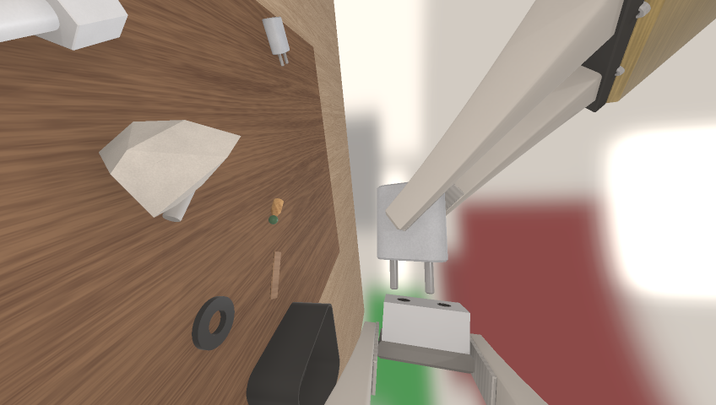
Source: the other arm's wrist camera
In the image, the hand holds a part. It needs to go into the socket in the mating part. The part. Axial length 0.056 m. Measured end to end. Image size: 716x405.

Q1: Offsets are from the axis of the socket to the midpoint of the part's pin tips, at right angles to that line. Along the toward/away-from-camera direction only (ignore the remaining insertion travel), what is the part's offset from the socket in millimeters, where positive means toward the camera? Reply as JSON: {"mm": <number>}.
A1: {"mm": -5}

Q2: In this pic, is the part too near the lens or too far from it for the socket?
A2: Too far

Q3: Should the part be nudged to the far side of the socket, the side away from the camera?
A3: No

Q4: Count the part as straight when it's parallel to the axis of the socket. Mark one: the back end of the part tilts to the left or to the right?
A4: left

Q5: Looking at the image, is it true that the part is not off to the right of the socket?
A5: Yes

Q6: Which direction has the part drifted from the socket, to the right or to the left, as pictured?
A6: It has drifted to the left.

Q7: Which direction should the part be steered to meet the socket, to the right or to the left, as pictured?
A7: It should be steered to the right.
